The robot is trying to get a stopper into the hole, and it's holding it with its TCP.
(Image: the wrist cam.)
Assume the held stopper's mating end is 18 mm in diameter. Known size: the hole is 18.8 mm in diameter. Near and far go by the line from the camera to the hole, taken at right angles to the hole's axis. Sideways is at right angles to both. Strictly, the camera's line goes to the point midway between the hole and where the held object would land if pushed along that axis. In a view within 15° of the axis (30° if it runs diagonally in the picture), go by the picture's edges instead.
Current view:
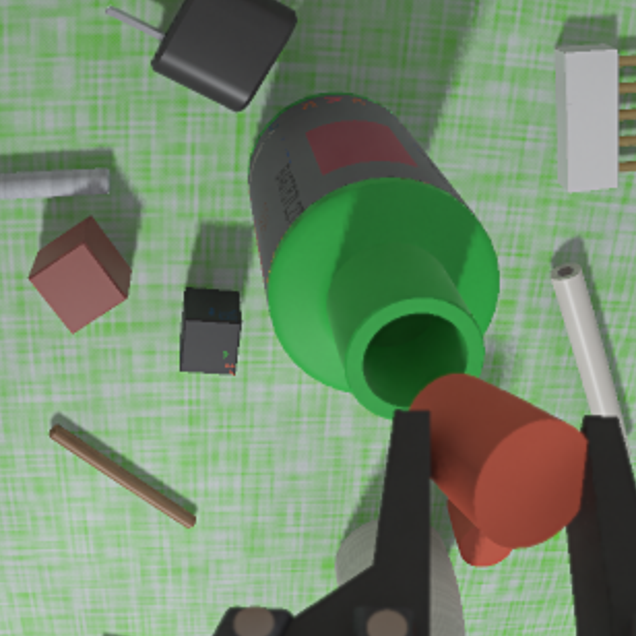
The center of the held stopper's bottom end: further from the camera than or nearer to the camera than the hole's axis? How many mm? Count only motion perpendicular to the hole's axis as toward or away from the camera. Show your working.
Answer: Leading end at x=451, y=423, hole at x=415, y=361
Gap along the axis ≈ 22.2 mm
Pushed straight in, it lands at x=421, y=356
Its miss has a component of 2.7 px nearer to the camera
Scale that way ≈ 4.94 px/mm
Offset = 2.7 / 4.94 = 0.5 mm
Answer: 0.5 mm nearer

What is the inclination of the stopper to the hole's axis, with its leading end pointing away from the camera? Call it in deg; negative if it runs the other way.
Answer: 3

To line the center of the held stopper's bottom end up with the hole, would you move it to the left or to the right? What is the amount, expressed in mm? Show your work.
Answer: Leading end at x=451, y=423, hole at x=415, y=361
Gap along the axis ≈ 22.2 mm
Pushed straight in, it lands at x=421, y=356
Its miss has a component of 7.1 px to the right
Scale that way ≈ 5.75 px/mm
Offset = 7.1 / 5.75 = 1.2 mm
Answer: 1.2 mm left

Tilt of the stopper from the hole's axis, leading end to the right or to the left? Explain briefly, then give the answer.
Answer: Leading end at x=451, y=423
20 mm back along its center line: x=520, y=474
If it were straight, that would be at x=485, y=499
The difference has a component of 42.1 px to the right
At about 7.25 px/mm, that's 42.1 / 7.25 = 5.8 mm
Its tail end leans asin(5.8 / 20) = 17° that way, so its leading end points to the left
Answer: Left

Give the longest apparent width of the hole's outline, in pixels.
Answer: 108

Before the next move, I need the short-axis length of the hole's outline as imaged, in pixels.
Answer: 92

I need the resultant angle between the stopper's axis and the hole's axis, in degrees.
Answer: 17
